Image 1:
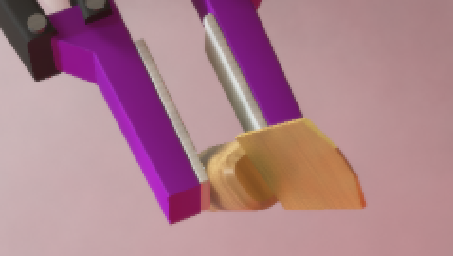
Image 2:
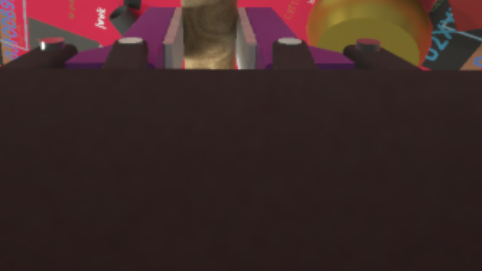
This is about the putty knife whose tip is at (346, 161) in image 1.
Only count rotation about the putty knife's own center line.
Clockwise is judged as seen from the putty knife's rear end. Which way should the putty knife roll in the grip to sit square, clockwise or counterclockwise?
Counterclockwise
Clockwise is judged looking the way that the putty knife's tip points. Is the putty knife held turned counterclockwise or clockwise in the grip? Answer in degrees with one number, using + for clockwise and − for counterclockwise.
15
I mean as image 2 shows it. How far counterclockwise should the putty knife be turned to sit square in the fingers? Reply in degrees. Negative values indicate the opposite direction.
15
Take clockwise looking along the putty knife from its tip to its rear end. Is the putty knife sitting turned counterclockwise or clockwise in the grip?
Counterclockwise
